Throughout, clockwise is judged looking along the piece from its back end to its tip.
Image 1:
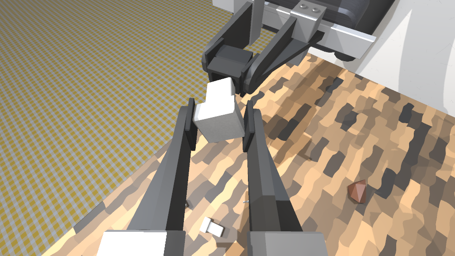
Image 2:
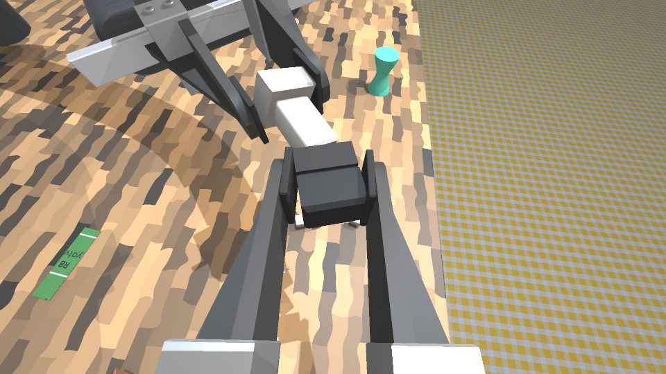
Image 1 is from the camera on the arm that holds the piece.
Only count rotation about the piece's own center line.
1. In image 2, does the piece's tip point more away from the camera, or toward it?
toward
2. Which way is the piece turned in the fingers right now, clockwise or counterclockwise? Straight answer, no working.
counterclockwise
